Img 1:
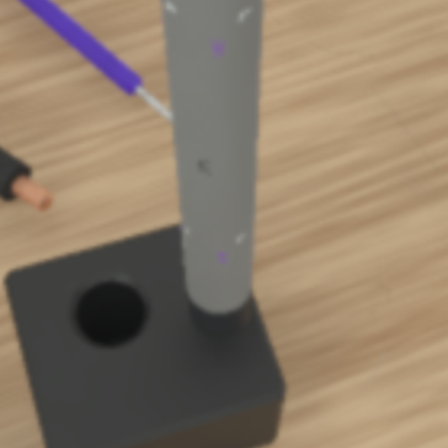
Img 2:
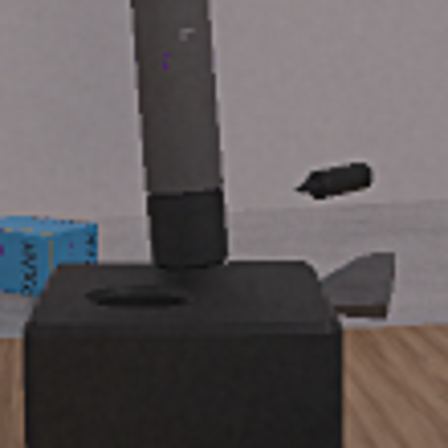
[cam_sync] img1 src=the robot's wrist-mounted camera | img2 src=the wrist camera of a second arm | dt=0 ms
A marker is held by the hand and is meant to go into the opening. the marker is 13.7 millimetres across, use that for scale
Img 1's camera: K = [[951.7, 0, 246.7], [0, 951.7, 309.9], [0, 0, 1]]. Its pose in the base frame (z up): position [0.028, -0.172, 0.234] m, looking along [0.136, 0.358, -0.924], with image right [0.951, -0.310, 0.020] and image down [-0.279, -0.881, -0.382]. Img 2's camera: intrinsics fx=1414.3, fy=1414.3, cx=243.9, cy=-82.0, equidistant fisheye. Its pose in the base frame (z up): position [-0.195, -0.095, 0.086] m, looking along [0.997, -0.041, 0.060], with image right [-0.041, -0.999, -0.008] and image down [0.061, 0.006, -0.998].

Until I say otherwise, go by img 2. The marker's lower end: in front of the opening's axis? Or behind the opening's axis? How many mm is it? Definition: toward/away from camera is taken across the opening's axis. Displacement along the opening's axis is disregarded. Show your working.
Img 2: lower end at (190, 264), opening at (140, 296)
Img 1: lower end at (220, 311), opening at (110, 310)
Let g be the gap along the axis, d the offset away from img 2's camera, and s the offset to the right in img 2
s ≈ 8.4 mm
In img 2 it looks 5.5 mm out along the axis: 0.98 g + 0.2 d = 5.5
In img 1 it looks 22.9 mm across the axis (right is positive): 1.0 d + 0.01 s = 22.9
Solving: g = 1.0 mm, d = 22.8 mm
Answer: 22.8 mm behind

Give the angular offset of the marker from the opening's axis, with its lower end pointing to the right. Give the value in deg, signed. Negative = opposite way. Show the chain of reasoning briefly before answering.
Lower end at (190, 264)
30 mm back along its center line: (177, 95)
If it were straight, that would be at (188, 94)
The difference has a component of 11.6 px to the left
At about 5.75 px/mm, that's 11.6 / 5.75 = 2.0 mm
Its upper end leans asin(2.0 / 30) = 4° that way, so its lower end points to the right
Answer: 4

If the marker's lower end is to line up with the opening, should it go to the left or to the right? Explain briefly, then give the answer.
Lower end at (190, 264), opening at (140, 296)
Gap along the axis ≈ 0.9 mm
Pushed straight in, it lands at (190, 269)
Its miss has a component of 50.3 px to the right
Scale that way ≈ 5.98 px/mm
Offset = 50.3 / 5.98 = 8.4 mm
Answer: left

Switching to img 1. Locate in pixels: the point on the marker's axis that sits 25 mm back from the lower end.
(218, 255)

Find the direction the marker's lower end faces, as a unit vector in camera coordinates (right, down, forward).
[-0.01, 0.45, 0.90]

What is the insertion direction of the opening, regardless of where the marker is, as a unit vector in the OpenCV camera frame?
[-0.02, 0.38, 0.92]

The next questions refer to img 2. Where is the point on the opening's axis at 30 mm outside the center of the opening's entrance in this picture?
(138, 110)

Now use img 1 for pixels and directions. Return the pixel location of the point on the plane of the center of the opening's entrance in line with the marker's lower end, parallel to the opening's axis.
(220, 313)
